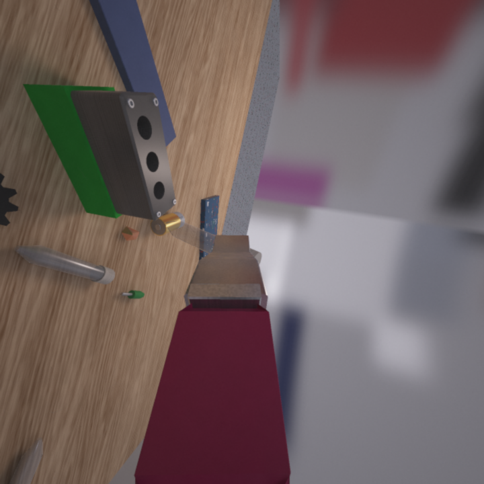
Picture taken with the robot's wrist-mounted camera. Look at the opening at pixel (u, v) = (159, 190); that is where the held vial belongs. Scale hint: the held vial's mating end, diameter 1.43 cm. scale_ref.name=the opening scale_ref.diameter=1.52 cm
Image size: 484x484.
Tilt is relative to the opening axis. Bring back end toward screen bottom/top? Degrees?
Toward screen top, 9.1°

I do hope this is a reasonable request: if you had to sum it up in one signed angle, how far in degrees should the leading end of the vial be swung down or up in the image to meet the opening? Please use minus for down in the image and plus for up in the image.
-9.1°

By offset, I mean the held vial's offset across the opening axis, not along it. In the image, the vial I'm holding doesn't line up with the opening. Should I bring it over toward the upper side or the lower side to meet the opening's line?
upper

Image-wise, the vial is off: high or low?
Low

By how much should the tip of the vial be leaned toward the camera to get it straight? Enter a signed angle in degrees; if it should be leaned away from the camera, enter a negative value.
14.0°

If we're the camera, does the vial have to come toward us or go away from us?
away from us
